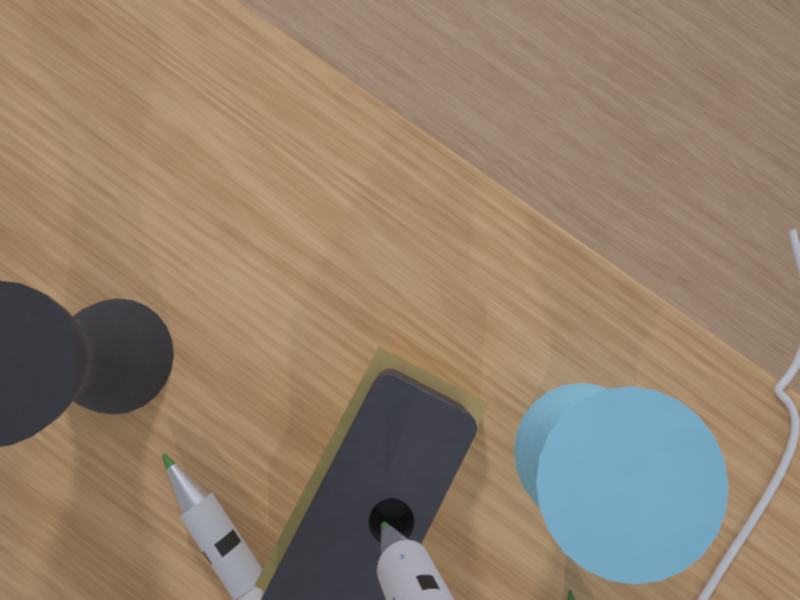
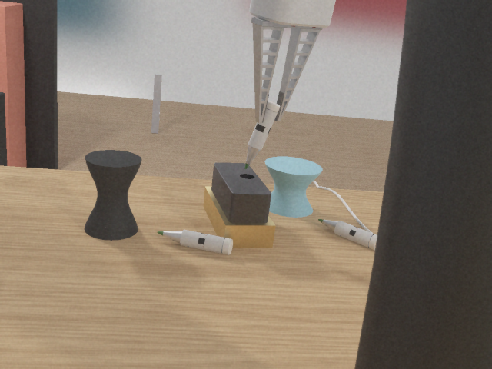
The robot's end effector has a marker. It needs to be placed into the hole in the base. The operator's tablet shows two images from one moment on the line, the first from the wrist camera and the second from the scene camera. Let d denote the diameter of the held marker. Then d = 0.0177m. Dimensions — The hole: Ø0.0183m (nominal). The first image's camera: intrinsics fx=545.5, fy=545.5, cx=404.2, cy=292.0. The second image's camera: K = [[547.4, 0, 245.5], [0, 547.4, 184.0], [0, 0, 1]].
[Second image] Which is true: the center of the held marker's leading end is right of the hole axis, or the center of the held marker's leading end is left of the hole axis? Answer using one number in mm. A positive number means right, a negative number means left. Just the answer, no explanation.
-3.4
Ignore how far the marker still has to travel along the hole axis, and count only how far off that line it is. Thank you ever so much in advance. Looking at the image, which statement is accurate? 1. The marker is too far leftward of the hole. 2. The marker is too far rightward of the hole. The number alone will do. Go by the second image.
1
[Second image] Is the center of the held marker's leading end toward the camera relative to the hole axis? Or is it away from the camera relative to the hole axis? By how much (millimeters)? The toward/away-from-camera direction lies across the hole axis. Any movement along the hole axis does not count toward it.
0.4 mm toward
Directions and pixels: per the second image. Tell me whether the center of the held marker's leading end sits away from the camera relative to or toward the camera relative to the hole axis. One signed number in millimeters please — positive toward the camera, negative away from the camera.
0.4
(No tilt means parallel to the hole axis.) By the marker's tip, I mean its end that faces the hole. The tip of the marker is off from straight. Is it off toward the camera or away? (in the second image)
toward
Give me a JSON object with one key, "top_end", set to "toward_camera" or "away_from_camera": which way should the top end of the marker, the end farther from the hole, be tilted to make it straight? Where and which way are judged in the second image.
{"top_end": "toward_camera"}
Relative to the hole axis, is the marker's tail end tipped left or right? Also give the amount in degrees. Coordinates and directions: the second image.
16° right
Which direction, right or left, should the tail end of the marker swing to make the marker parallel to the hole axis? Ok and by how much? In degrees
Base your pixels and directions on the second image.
16° left
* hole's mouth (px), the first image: (391, 521)
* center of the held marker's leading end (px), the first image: (384, 524)
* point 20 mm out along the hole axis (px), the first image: (390, 540)
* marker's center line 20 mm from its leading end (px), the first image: (396, 551)
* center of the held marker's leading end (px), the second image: (245, 169)
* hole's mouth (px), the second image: (247, 176)
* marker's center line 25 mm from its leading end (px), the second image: (253, 150)
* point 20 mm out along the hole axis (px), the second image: (249, 160)
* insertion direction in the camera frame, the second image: [-0.11, 0.94, 0.33]
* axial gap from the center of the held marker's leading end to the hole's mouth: 9.0 mm
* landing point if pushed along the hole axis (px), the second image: (244, 176)
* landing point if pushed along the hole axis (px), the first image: (384, 516)
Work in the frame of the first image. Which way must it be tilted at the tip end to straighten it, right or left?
right
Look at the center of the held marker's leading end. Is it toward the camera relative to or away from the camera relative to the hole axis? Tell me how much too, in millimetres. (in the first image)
1.8 mm toward
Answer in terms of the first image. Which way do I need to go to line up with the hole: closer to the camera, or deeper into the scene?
Deeper into the scene.
